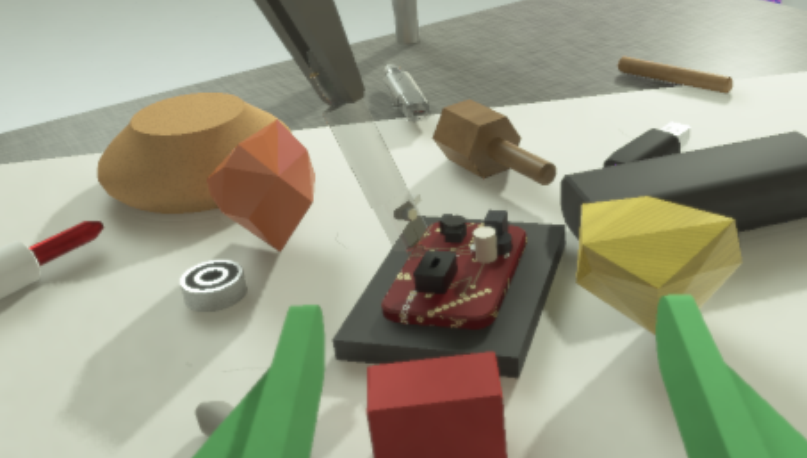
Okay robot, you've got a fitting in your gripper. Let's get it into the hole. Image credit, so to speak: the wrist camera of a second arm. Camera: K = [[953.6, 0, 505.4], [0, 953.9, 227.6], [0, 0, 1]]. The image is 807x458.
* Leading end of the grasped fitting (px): [419, 255]
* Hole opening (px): [435, 262]
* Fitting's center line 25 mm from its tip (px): [379, 177]
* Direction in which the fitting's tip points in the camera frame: [0.39, 0.84, 0.38]
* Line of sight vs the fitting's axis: 68 degrees
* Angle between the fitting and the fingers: 0 degrees
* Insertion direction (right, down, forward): [0.06, 0.87, 0.49]
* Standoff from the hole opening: 0.07 cm
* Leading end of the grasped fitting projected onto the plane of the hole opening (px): [419, 258]
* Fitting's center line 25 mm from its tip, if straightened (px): [409, 173]
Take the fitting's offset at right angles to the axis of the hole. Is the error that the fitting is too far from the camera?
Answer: Yes
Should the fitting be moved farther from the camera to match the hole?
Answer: No
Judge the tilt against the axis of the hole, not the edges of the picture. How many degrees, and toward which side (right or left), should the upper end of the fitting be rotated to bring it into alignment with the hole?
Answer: 19° to the right
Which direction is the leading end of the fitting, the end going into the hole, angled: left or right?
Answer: right
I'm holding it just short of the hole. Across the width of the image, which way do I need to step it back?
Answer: To the right.
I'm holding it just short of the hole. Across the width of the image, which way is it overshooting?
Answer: To the left.
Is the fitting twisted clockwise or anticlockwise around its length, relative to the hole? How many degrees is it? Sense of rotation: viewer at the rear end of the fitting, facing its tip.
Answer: Unclear from this view: probably between 64 degrees clockwise and 23 degrees clockwise. I'd look again from closer, or from another side.
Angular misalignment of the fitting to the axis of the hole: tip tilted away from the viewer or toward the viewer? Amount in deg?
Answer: 7 degrees toward
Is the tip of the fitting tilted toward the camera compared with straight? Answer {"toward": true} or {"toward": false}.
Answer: {"toward": true}
